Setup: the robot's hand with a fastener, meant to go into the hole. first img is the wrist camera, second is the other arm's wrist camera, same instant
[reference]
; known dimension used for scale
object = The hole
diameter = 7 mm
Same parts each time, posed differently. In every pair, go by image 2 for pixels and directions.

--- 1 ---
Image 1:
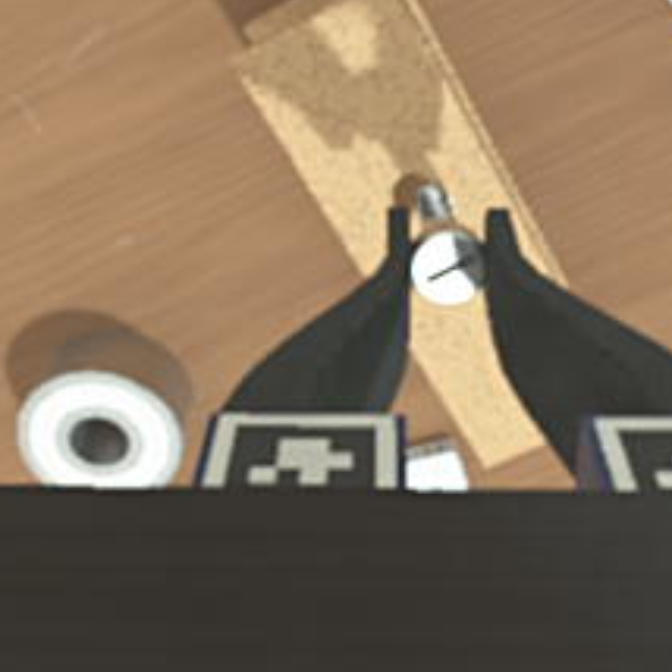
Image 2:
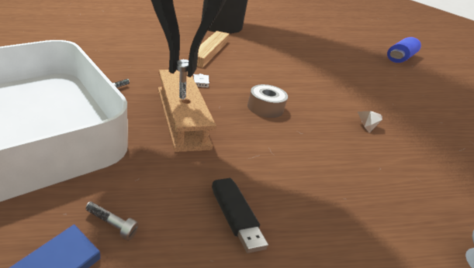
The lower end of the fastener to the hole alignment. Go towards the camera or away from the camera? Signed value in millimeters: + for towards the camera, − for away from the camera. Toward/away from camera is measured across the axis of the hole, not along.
1

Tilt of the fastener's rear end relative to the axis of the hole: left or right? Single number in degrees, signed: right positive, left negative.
-3
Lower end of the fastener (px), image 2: [182, 97]
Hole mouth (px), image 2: [186, 101]
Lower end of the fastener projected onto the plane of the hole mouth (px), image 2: [182, 100]
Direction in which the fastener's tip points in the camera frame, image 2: [0.03, 0.78, 0.62]
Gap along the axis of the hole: 3 mm

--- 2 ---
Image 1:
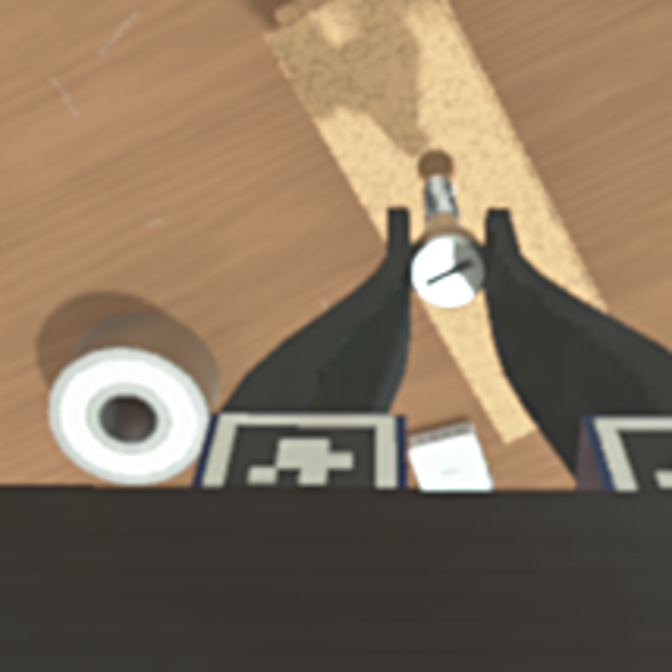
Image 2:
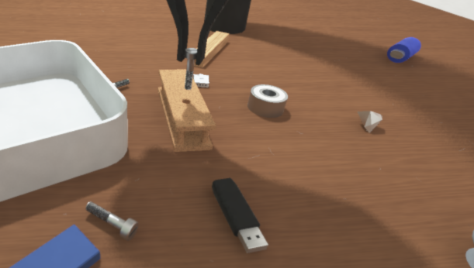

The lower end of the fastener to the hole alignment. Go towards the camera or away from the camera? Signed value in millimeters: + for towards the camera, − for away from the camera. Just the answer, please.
0

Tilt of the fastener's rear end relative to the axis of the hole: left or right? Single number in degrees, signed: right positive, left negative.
0
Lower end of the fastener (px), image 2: [187, 88]
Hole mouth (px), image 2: [186, 101]
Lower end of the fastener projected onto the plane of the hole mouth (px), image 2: [186, 101]
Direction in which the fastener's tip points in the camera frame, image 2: [-0.05, 0.84, 0.54]
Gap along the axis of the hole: 12 mm

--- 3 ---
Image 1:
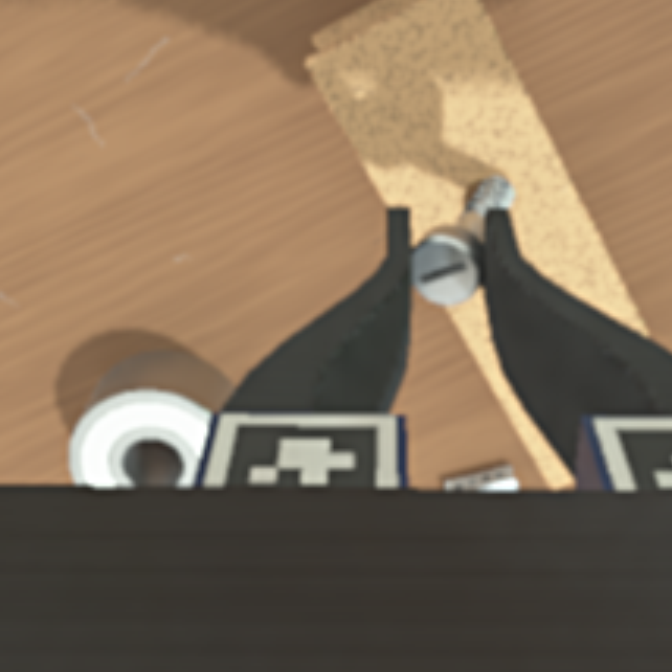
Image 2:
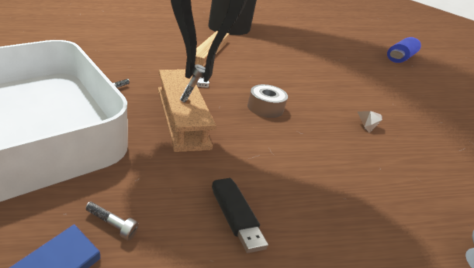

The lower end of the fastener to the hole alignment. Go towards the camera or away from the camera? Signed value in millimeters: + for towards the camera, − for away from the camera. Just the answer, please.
-2

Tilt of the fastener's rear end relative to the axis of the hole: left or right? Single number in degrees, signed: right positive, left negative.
20
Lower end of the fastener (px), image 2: [182, 100]
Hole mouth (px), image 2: [186, 101]
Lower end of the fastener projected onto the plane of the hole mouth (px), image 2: [182, 101]
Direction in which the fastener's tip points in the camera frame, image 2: [-0.38, 0.73, 0.57]
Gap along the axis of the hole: 1 mm

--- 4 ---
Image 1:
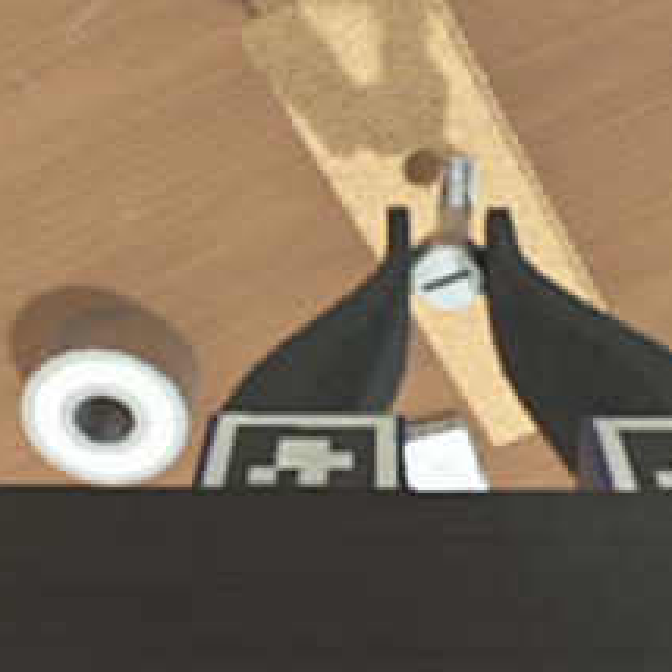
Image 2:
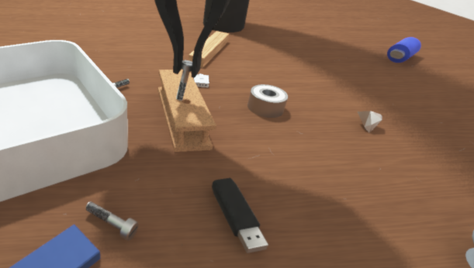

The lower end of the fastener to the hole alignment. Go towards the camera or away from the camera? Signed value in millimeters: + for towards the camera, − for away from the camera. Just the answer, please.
1

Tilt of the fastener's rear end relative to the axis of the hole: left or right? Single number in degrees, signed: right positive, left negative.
8
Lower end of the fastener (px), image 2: [179, 98]
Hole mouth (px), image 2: [186, 101]
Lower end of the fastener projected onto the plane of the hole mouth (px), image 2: [179, 99]
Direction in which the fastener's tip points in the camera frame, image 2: [-0.19, 0.85, 0.49]
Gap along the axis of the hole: 1 mm

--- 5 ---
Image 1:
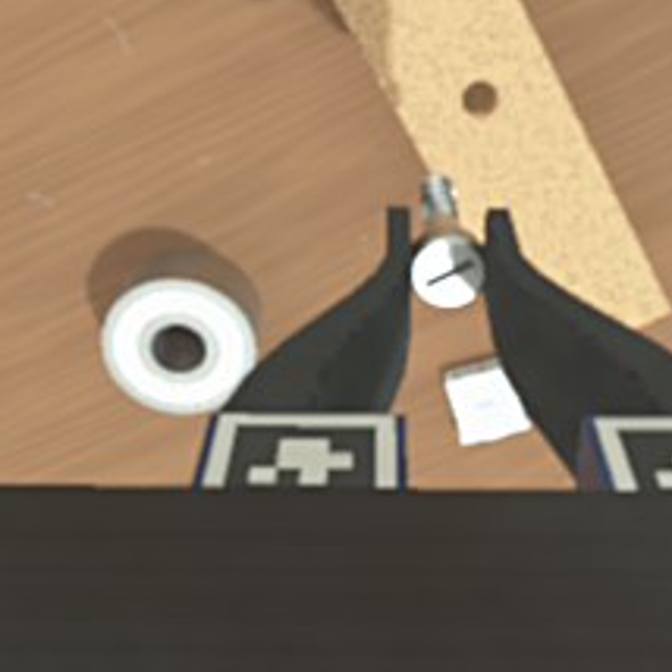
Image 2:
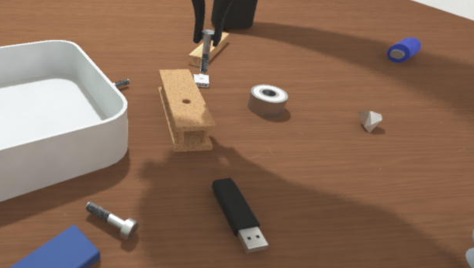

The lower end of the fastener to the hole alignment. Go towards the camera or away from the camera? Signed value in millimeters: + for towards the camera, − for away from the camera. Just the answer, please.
7

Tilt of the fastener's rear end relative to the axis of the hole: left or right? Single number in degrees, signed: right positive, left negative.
0
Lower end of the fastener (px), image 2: [203, 71]
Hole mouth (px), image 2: [186, 101]
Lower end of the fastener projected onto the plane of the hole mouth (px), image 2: [199, 98]
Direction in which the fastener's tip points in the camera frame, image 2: [-0.04, 0.85, 0.53]
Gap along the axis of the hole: 25 mm
